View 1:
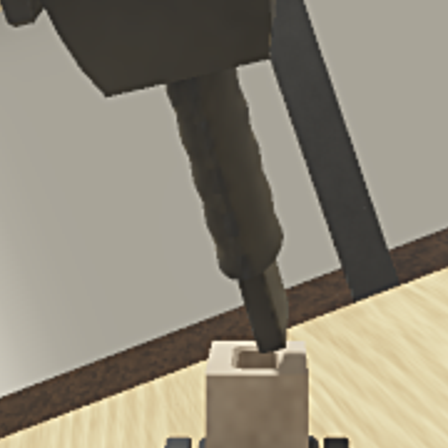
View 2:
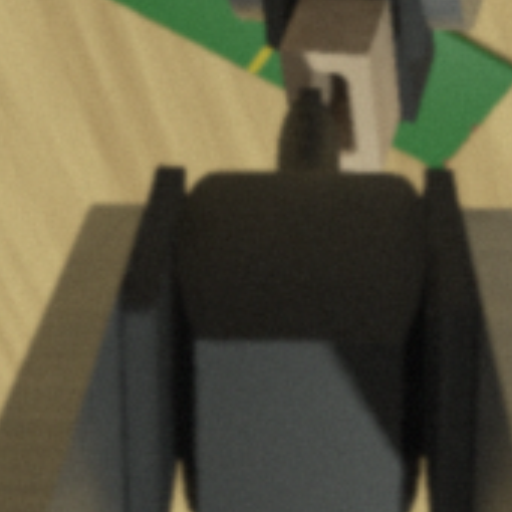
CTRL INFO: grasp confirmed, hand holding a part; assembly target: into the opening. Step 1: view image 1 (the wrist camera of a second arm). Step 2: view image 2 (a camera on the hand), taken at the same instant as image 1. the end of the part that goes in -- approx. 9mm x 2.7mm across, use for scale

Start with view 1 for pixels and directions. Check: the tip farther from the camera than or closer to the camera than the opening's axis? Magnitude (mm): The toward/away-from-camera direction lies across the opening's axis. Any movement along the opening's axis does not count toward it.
closer, 0.4 mm
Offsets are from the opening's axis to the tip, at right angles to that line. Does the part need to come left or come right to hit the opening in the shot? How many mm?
Left, 1.6 mm
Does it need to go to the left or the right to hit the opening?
left
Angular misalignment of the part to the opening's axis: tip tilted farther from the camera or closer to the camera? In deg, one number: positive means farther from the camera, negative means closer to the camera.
18
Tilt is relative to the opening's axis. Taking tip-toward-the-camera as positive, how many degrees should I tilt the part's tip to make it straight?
18 degrees
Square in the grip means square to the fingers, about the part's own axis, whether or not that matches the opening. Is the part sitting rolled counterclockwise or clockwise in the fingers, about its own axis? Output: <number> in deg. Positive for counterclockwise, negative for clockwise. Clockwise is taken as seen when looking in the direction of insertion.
0
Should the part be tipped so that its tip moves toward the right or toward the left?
Its tip should move toward the left.
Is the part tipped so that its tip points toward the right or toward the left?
Its tip points toward the right.
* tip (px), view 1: (274, 328)
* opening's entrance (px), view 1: (257, 356)
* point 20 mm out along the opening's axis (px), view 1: (257, 146)
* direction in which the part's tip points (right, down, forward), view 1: [0.25, 0.88, 0.40]
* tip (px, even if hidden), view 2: (309, 127)
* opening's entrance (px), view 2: (331, 114)
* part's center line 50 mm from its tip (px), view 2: (300, 382)
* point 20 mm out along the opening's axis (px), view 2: (282, 249)
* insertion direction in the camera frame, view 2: [0.24, -0.56, 0.79]
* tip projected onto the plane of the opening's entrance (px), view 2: (315, 110)
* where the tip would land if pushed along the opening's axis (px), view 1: (274, 357)
